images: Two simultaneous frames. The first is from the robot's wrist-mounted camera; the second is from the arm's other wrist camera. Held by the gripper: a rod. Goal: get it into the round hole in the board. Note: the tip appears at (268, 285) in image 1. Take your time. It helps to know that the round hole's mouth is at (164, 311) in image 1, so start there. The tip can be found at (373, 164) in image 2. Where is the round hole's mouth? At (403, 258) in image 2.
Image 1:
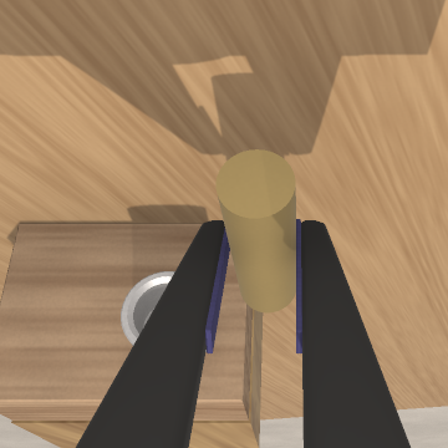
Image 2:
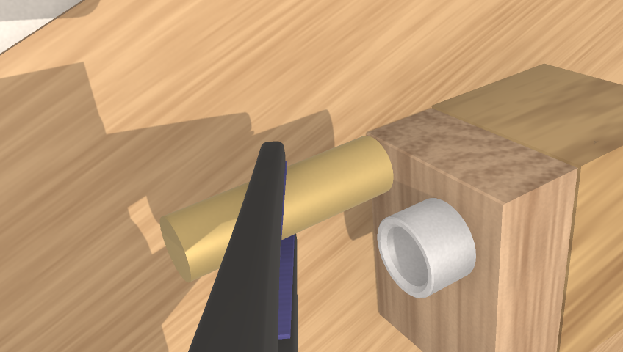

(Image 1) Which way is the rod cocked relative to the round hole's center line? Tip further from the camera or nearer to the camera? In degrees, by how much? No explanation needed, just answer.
Further, 1°

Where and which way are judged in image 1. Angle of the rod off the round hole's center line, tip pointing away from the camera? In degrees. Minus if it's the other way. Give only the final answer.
1

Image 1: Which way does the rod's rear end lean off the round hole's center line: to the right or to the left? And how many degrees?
Left, 1°

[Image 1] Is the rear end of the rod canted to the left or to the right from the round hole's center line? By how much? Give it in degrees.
Left, 1°
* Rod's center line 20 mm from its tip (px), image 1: (264, 251)
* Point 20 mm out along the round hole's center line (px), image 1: (148, 278)
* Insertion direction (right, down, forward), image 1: [0.00, 0.49, 0.87]
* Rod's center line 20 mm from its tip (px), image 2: (301, 195)
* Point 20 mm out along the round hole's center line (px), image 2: (335, 291)
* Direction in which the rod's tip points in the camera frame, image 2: [0.83, -0.35, 0.44]
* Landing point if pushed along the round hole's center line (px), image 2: (384, 159)
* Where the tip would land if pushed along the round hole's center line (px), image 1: (268, 290)

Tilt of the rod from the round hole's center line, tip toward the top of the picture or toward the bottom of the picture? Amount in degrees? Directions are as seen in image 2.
Up, 1°
